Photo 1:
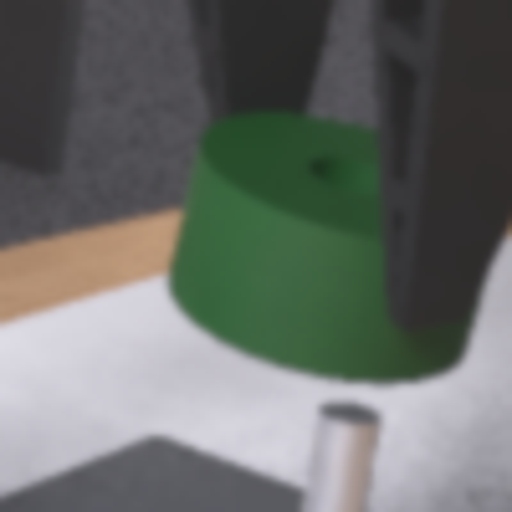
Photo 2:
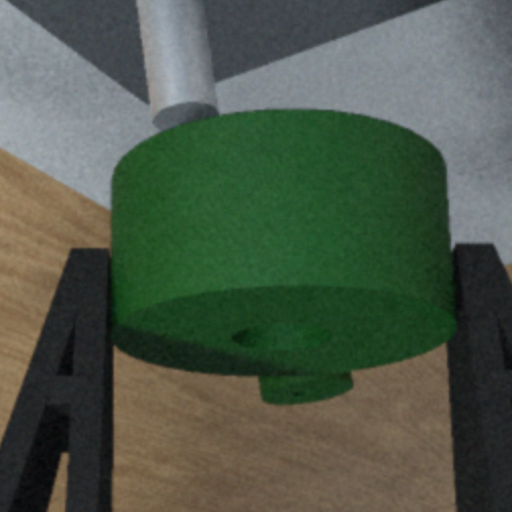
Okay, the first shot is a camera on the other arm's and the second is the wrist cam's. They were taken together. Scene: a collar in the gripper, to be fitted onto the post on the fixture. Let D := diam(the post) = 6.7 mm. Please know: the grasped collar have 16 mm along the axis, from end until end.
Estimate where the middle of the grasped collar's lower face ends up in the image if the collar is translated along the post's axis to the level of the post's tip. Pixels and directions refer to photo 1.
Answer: [306, 385]
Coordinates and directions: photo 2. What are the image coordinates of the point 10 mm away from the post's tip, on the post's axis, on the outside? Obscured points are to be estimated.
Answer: [198, 210]
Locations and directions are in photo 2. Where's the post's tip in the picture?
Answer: [185, 118]
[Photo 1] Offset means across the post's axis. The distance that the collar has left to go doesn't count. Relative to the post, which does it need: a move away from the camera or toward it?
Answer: toward
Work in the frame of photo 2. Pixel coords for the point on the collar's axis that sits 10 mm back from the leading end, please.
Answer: [280, 277]
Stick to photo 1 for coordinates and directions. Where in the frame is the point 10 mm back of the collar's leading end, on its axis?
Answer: [340, 228]
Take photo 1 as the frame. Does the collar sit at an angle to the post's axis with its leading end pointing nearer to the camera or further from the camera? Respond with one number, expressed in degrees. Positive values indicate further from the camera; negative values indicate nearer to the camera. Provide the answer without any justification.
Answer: 4.7
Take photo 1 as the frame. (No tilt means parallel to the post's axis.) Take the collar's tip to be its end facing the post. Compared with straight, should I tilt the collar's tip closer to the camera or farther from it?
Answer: Closer to the camera.
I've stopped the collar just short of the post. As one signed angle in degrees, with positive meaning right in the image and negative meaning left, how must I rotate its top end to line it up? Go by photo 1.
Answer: -5.0°
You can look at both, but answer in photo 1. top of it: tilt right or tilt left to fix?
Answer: left
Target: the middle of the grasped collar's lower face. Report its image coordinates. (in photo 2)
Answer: [277, 180]
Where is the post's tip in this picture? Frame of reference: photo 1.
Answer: [350, 413]
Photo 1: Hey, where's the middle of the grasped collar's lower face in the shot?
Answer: [318, 313]
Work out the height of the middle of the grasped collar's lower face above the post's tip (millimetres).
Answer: 8.1
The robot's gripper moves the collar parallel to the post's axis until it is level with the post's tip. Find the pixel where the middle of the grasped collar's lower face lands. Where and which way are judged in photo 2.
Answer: [266, 105]
